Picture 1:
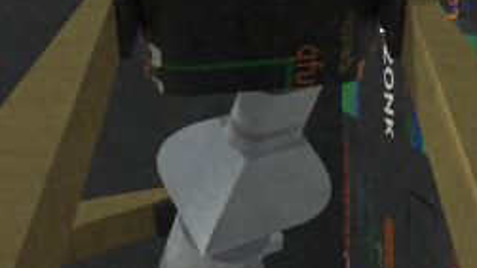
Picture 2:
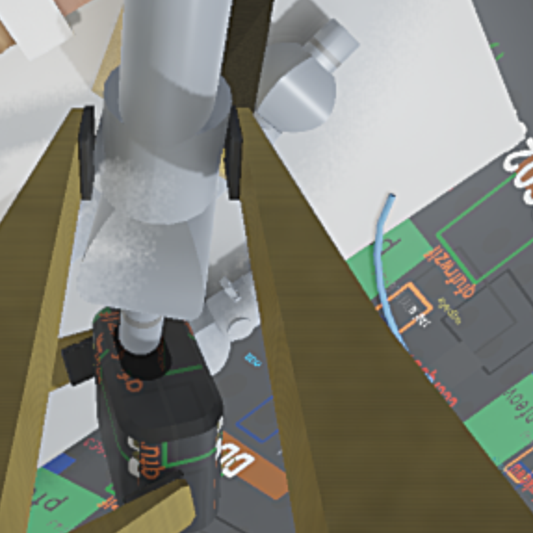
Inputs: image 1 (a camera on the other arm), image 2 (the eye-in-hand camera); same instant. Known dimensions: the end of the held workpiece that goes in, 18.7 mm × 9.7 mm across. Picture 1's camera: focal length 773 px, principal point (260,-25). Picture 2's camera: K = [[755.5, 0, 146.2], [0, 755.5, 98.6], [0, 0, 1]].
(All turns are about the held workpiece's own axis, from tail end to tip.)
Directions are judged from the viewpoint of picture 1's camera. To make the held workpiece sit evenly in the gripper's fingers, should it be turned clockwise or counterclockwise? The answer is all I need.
Clockwise
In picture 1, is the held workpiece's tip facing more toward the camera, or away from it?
Toward
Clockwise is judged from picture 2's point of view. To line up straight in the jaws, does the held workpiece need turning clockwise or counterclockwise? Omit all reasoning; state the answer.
Counterclockwise
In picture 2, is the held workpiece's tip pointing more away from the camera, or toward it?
Away
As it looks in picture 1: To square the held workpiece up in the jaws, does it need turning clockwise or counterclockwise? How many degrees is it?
Clockwise, 9°
